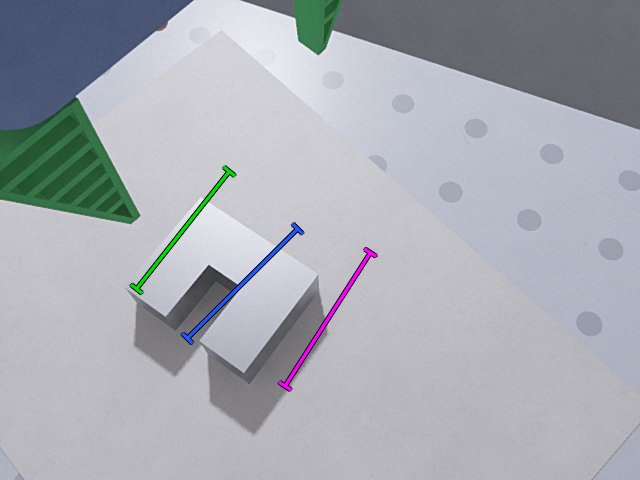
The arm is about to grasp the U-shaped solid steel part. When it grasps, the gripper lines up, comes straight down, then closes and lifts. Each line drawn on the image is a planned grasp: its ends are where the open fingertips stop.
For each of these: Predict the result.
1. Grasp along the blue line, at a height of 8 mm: It's held firmly, and lifts cleanly.
